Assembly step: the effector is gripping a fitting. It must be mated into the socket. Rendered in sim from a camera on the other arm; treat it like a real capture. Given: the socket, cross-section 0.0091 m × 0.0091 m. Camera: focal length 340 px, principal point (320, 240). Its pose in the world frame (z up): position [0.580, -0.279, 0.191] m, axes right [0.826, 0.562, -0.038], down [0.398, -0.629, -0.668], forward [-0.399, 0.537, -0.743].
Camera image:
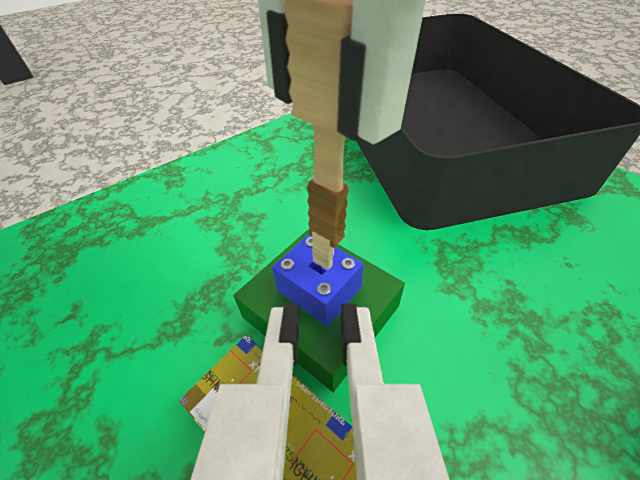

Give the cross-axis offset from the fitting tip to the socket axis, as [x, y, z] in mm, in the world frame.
[-4.7, 1.9, 0.0]
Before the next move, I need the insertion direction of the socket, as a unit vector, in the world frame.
[0.00, 0.00, -1.00]
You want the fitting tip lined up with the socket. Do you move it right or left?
Left
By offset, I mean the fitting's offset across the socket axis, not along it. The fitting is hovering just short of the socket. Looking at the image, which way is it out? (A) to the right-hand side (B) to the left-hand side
A
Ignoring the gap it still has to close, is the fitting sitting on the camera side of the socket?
Yes
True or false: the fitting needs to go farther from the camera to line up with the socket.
True
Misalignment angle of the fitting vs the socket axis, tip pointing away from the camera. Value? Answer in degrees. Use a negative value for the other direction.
+1
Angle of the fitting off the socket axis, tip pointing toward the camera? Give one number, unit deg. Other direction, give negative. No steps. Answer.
-1
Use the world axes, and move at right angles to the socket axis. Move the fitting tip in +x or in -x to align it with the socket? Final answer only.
-x
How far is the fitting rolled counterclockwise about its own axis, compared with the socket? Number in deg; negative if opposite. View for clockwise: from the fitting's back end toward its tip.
+3
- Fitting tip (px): (326, 259)
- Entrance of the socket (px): (320, 264)
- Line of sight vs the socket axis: 38°
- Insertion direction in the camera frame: [0.04, 0.67, 0.74]
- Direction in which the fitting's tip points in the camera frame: [0.00, 0.66, 0.75]
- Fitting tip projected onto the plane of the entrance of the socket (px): (326, 271)
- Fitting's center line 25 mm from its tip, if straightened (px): (324, 222)
